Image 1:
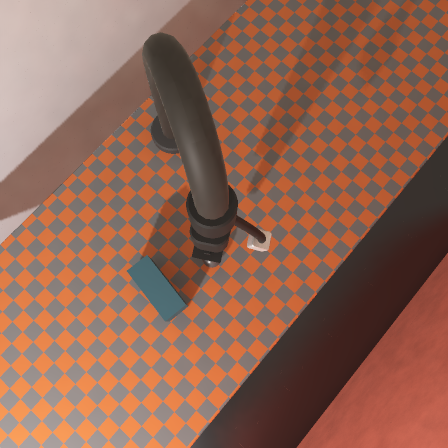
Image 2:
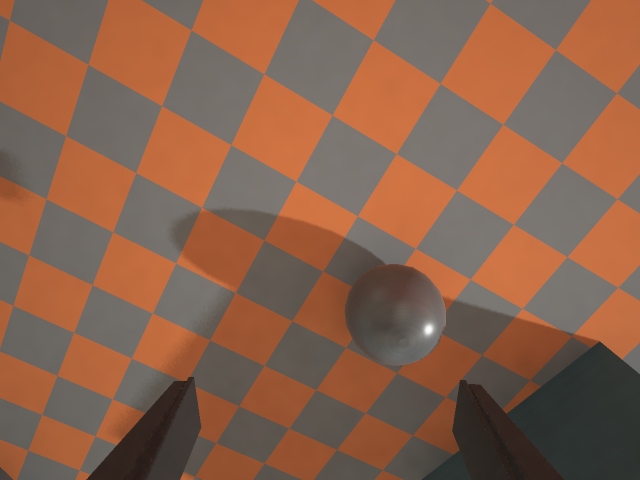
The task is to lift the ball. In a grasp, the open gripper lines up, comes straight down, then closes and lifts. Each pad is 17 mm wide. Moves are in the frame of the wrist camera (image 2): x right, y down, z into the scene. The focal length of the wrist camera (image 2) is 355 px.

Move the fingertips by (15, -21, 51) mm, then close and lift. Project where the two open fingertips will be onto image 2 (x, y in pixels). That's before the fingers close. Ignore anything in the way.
(280, 292) and (444, 293)

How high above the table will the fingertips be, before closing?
9 mm

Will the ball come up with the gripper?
Yes
